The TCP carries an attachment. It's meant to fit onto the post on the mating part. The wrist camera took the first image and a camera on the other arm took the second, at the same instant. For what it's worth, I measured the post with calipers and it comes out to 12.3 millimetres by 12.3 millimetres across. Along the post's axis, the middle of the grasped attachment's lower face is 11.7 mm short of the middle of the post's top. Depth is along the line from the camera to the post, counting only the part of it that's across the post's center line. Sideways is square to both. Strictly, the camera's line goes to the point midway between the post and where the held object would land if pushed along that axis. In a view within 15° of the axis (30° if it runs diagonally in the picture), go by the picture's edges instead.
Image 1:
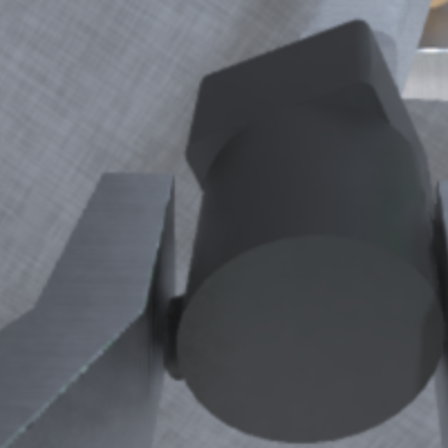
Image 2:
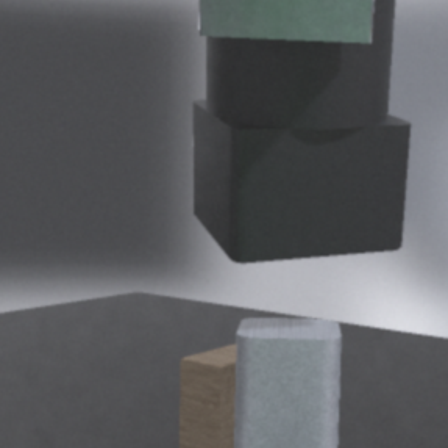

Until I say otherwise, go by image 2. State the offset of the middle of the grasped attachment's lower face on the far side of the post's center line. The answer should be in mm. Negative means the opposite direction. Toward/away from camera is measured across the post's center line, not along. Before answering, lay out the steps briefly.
Image 2: leading end at (292, 230), post at (289, 327)
Image 1: leading end at (315, 121), post at (348, 73)
Let g be the gap along the axis, d the offset away from image 2's camera, and s the offset to the right in image 2
s ≈ 0.1 mm
In image 2 it looks 11.8 mm out along the axis: 0.98 g + 0.2 d = 11.8
In image 1 it looks -1.5 mm across the axis (right is positive): -0.92 d - 0.38 s = -1.5
Solving: g = 11.7 mm, d = 1.6 mm
Final answer: 1.6

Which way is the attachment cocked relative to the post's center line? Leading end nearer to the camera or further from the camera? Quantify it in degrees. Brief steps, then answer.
If it were straight, the attachment would be seen about 85° from end-on
It's seen about 73° from end-on
Its tail end leans 85 - 73 = 12° nearer to the camera, so its leading end points further from the camera
Final answer: 12 degrees further

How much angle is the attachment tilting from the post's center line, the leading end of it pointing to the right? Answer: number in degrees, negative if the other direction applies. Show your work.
Leading end at (292, 230)
20 mm back along its center line: (297, 64)
If it were straight, that would be at (297, 64)
The difference has a component of 0.6 px to the right
At about 8.5 px/mm, that's 0.6 / 8.5 = 0.1 mm
Its tail end leans asin(0.1 / 20) = 0° that way
Final answer: 0

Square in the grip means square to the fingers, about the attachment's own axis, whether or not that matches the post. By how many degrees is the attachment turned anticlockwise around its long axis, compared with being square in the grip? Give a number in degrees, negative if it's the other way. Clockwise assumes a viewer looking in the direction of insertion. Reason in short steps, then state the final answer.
Across its leading end, its midline runs from (209, 236) to (369, 225)
Square in the fingers, that would run from (209, 226) to (377, 235)
So it's rolled about 24° anticlockwise
Final answer: 24

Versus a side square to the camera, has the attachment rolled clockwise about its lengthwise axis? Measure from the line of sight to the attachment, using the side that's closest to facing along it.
no

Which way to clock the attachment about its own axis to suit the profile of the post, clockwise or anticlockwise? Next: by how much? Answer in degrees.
20 degrees clockwise
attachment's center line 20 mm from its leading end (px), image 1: (312, 227)
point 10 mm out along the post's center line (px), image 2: (291, 246)
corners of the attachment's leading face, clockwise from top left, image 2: (191, 213), (338, 203), (406, 250), (232, 265)
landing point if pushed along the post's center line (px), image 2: (289, 325)
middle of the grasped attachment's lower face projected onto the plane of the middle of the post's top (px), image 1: (336, 72)

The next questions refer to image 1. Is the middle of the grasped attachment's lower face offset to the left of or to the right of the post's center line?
left

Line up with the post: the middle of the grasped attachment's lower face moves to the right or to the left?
right

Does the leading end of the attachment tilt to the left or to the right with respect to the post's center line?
left

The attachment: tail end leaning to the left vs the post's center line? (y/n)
no
